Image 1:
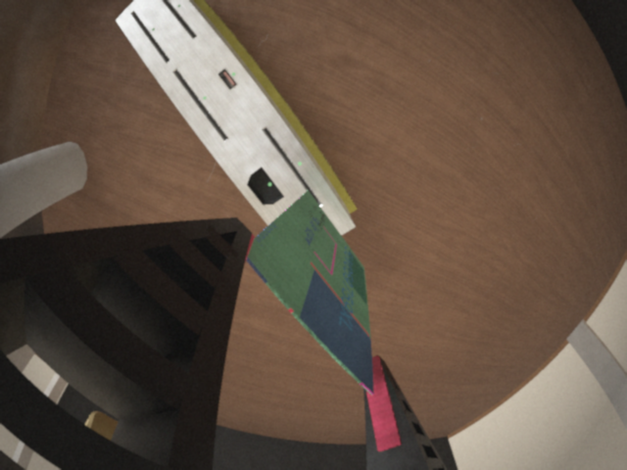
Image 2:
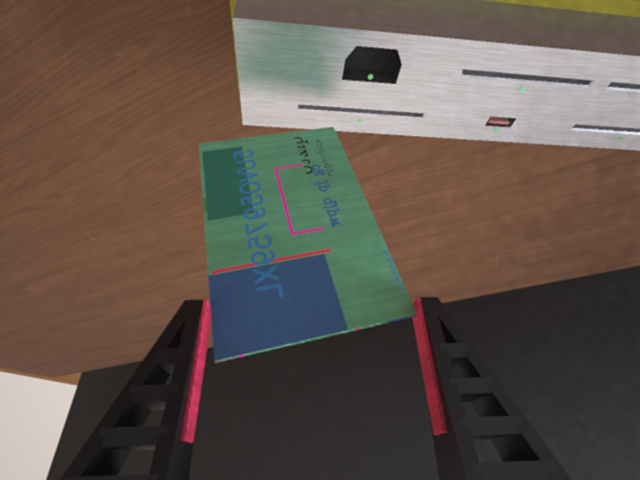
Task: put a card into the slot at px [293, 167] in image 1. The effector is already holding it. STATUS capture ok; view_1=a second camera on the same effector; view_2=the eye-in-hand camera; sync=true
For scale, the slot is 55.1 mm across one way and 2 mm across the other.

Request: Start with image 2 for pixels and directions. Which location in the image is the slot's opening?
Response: (361, 112)
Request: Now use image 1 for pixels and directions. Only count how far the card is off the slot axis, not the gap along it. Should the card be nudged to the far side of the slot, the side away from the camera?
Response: No
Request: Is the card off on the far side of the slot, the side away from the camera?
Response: Yes
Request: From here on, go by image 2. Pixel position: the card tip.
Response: (268, 135)
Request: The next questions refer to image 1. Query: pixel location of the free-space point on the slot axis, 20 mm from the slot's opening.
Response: (291, 175)
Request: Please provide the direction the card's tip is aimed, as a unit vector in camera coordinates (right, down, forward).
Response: [0.14, -0.31, 0.94]
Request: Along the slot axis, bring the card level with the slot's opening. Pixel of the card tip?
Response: (333, 219)
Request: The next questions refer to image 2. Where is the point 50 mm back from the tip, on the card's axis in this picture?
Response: (293, 231)
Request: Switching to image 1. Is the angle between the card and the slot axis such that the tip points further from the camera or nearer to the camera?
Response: Further
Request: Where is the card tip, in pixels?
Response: (336, 230)
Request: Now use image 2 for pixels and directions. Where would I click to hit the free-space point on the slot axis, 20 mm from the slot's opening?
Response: (366, 143)
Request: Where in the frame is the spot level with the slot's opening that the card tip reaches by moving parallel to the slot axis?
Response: (270, 110)
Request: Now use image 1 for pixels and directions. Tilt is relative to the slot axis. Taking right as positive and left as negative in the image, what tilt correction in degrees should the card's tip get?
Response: -8.9°
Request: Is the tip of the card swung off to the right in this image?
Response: Yes.
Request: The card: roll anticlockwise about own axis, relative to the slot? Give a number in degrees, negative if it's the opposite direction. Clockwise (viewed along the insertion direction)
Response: 3.6
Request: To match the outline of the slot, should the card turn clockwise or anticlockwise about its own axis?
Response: Clockwise
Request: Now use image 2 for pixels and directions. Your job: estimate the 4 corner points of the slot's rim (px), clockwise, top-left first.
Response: (299, 105), (423, 114), (421, 118), (299, 109)
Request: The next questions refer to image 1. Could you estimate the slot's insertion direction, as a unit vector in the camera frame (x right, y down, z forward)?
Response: [-0.03, -0.44, 0.90]
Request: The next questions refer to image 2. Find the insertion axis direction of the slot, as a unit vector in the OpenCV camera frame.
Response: [-0.03, -0.83, 0.55]
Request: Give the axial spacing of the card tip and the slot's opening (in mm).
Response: 16.2 mm
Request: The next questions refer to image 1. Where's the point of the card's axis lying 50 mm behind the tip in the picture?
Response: (329, 271)
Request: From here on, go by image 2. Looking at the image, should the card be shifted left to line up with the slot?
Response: No
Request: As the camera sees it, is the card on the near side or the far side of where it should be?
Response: the near side
